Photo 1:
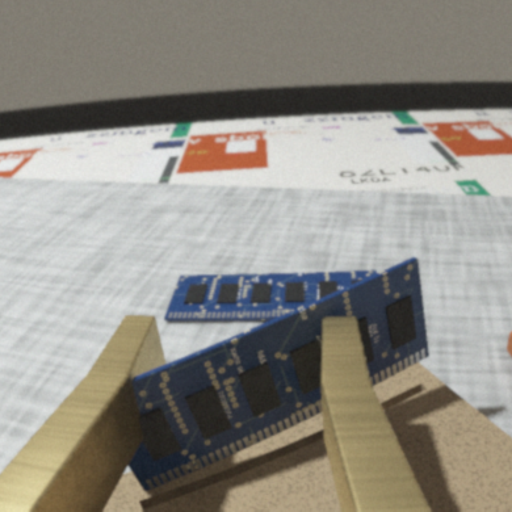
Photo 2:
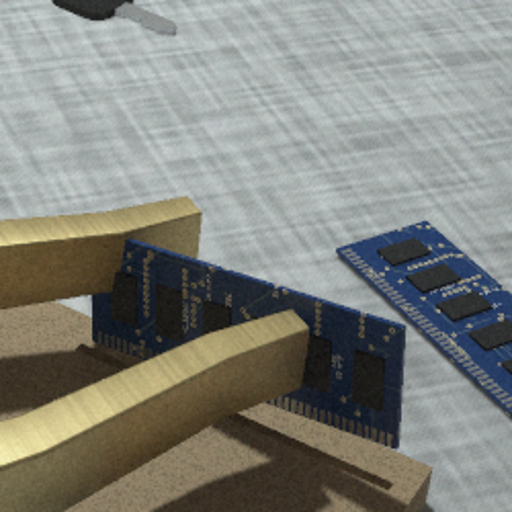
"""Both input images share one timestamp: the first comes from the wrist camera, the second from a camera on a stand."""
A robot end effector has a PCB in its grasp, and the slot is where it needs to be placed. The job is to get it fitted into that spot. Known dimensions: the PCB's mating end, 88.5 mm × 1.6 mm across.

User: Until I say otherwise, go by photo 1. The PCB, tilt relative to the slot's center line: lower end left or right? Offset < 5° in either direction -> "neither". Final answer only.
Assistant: right
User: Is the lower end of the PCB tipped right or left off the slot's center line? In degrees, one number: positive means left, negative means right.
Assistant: -9
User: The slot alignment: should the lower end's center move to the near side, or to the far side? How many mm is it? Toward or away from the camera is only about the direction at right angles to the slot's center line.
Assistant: near side, 2.2 mm
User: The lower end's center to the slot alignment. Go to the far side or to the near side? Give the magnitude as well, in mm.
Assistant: near side, 2.2 mm
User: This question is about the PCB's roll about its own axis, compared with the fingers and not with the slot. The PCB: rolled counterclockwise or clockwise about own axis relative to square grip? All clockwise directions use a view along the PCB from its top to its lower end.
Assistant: counterclockwise
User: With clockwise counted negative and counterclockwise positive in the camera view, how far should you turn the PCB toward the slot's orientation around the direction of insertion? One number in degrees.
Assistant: +3°
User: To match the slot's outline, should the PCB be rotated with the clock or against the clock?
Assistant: against
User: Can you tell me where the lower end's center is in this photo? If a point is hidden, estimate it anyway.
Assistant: [294, 424]
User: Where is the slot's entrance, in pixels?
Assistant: [295, 446]
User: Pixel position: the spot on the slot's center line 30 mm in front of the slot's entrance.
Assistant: [286, 364]
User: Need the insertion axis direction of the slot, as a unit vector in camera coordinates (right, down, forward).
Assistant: [0.00, 0.92, 0.39]
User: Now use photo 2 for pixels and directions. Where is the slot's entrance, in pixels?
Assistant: [227, 413]
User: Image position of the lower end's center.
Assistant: [238, 391]
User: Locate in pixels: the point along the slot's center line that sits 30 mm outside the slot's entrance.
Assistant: [239, 321]
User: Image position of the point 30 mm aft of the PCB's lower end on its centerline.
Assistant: [239, 288]
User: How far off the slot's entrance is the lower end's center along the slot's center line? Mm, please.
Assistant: 6.5 mm
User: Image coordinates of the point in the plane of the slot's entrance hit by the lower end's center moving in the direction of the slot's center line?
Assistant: [235, 411]
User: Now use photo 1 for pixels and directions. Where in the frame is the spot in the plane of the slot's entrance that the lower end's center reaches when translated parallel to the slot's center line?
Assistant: [295, 440]
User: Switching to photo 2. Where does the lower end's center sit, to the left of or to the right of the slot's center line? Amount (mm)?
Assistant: right, 1.9 mm
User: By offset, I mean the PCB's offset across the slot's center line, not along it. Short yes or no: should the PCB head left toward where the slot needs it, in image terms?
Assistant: Yes
